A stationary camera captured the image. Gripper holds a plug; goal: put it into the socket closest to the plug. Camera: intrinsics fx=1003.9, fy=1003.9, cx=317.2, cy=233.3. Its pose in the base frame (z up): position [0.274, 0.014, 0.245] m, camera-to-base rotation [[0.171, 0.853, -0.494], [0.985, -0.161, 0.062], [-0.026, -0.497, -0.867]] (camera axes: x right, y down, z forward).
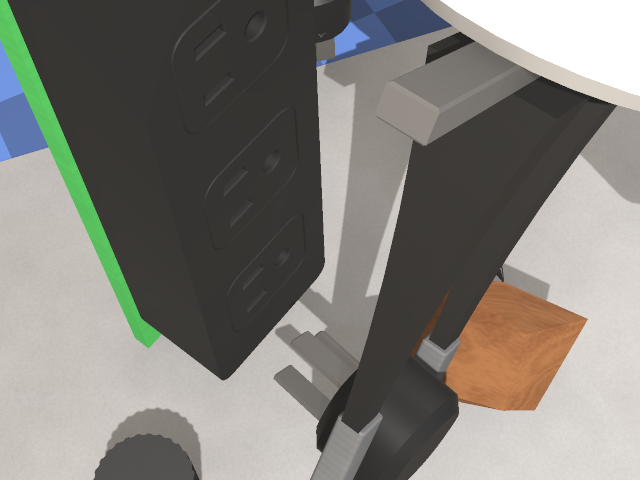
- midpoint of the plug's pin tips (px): (302, 345)
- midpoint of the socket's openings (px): (268, 273)
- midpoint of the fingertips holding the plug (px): (373, 438)
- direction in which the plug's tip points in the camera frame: [-0.72, -0.61, 0.32]
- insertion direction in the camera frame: [-0.78, -0.53, 0.33]
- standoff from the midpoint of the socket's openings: 16.7 mm
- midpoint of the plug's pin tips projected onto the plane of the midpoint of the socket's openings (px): (251, 308)
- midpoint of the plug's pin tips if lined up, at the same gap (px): (320, 310)
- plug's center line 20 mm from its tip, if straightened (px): (366, 392)

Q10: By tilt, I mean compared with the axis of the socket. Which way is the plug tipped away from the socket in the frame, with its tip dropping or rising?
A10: rising

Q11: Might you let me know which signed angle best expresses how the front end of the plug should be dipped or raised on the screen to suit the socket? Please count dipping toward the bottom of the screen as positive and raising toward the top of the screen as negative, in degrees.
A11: +6°

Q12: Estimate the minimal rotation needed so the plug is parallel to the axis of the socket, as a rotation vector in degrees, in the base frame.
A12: [2, -2, 5]

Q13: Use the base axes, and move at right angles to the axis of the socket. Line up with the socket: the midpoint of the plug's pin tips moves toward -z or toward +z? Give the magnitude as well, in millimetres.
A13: 8.0 mm +z

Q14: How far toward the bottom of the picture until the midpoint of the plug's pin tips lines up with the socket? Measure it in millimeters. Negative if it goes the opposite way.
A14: -9.6

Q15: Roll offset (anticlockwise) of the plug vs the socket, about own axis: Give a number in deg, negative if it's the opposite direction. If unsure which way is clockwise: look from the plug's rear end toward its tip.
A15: -30

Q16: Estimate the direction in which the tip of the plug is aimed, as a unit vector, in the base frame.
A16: [-0.80, -0.59, 0.04]

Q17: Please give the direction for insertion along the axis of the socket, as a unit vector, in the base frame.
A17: [-0.75, -0.67, 0.00]

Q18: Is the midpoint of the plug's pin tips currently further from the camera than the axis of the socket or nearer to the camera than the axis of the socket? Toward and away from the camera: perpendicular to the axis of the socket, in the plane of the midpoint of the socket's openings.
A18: further
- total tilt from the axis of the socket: 6°
